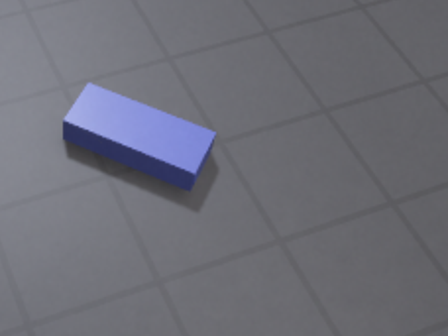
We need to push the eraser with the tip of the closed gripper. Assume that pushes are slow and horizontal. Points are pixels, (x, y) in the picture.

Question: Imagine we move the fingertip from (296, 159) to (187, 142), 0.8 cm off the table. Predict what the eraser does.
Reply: It slides along with almost no turn.
